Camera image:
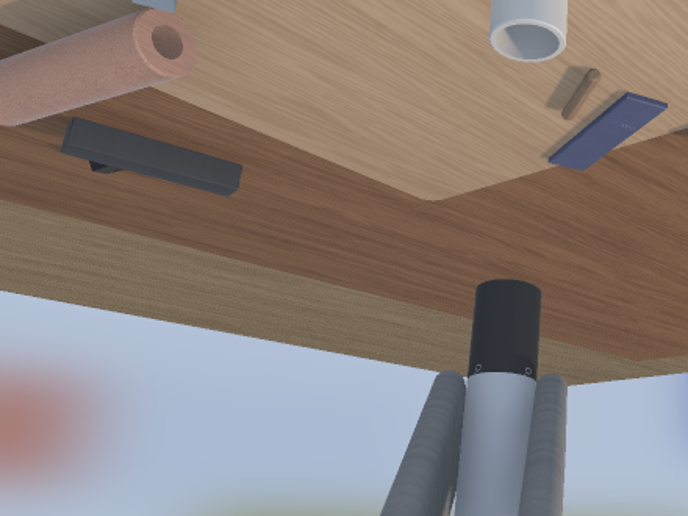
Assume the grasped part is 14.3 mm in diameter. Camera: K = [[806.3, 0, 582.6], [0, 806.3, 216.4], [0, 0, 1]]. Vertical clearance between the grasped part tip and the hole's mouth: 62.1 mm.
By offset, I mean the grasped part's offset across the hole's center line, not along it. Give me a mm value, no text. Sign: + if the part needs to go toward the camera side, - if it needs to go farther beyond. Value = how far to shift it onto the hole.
1.1
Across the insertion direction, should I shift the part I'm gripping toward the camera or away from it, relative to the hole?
I should shift it toward the camera.
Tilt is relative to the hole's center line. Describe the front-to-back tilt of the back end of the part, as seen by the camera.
Leaning toward the camera
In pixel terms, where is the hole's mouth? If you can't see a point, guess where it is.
[527, 42]
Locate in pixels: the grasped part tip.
[509, 290]
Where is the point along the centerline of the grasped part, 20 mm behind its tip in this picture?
[502, 380]
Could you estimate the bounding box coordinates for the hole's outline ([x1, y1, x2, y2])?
[495, 24, 559, 59]
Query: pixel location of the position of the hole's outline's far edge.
[526, 59]
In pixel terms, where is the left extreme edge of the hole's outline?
[495, 39]
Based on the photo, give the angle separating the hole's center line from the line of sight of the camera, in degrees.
57
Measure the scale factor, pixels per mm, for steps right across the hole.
4.1
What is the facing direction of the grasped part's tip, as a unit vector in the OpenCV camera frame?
[0.03, -0.89, 0.45]
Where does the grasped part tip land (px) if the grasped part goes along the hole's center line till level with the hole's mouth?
[523, 44]
